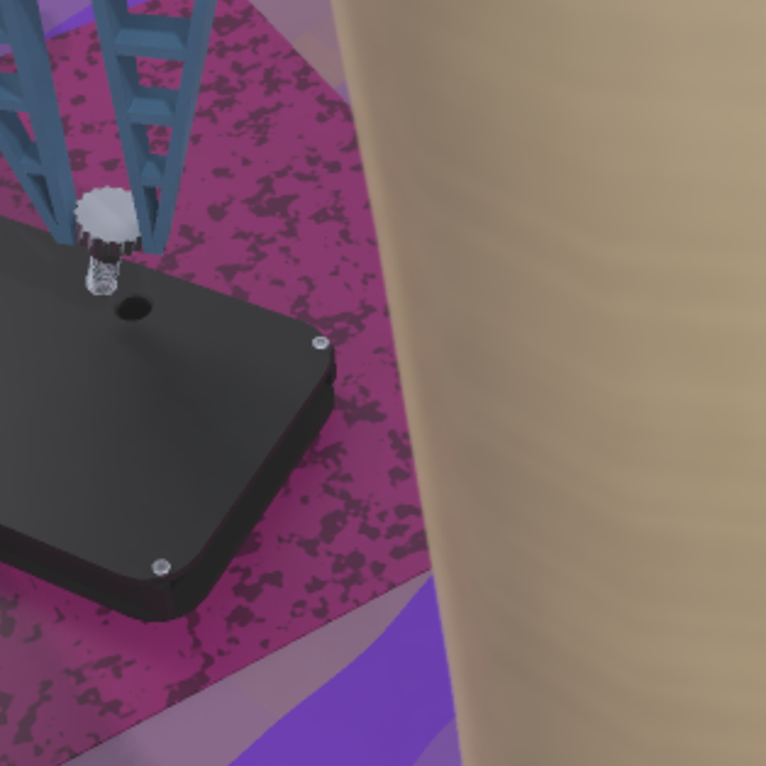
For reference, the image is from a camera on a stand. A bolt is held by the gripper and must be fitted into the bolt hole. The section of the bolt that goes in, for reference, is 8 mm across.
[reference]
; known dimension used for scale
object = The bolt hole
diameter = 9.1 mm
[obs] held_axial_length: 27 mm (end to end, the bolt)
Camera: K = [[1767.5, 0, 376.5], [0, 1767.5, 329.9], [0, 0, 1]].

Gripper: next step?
Tilt the bolt's upper end 14° left and 7° to the far side, pivoting on its tip. Move the bolt 7.1 mm right. Then slide it straight in.
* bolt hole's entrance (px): [133, 306]
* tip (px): [101, 285]
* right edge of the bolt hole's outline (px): [150, 303]
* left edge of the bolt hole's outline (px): [116, 310]
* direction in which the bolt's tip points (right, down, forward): [-0.23, 0.63, 0.74]
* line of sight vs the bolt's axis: 41°
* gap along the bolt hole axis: 10.3 mm
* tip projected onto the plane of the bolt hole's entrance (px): [107, 312]
